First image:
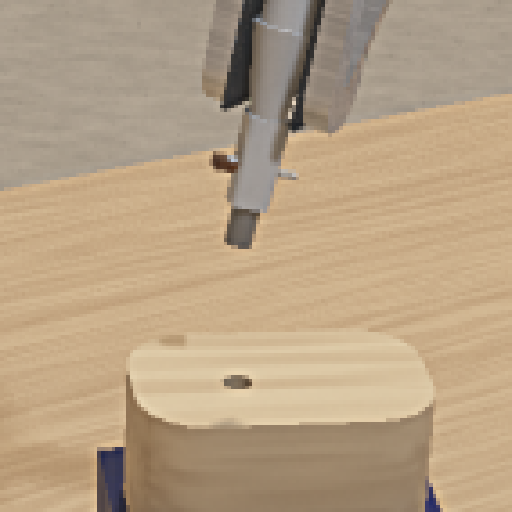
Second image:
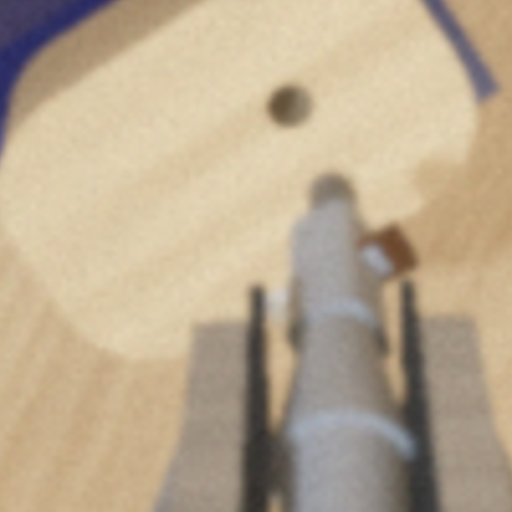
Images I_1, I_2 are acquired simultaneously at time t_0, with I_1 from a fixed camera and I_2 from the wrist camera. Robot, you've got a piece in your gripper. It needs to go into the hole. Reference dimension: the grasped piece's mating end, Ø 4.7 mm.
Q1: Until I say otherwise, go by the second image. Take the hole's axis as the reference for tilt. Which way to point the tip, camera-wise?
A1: Away from the camera.
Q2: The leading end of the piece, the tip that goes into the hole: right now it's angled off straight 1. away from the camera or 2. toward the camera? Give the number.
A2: 2
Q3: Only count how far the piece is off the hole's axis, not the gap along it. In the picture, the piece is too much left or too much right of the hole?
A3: Too much right
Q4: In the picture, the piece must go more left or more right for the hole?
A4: More left
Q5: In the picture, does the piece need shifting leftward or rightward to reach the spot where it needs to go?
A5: It needs shifting leftward.
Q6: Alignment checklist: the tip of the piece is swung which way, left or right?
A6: right
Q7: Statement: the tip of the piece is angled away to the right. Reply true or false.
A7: true
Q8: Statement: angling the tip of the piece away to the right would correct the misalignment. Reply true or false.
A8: false
